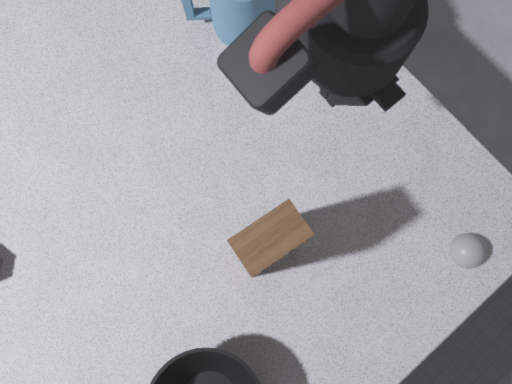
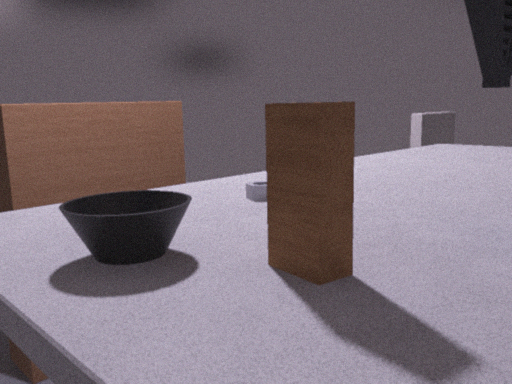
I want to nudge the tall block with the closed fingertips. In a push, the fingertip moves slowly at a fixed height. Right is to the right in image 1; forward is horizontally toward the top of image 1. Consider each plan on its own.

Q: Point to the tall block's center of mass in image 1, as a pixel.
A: (268, 243)

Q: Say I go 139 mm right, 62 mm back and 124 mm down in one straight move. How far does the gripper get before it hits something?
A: All the way

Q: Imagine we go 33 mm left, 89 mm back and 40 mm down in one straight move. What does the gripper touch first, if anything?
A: The tall block

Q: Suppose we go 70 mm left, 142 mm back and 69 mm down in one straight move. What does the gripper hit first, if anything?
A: The tall block
